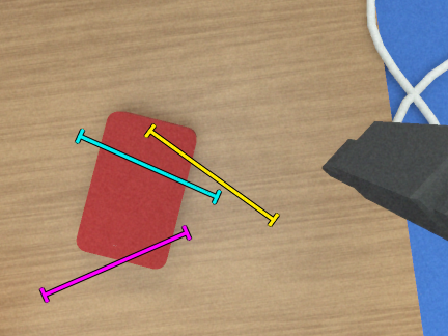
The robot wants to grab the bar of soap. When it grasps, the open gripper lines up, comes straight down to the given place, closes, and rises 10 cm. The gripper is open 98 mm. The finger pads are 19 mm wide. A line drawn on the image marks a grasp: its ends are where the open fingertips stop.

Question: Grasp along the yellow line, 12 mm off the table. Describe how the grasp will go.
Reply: A finger hits the bar of soap on the way in.
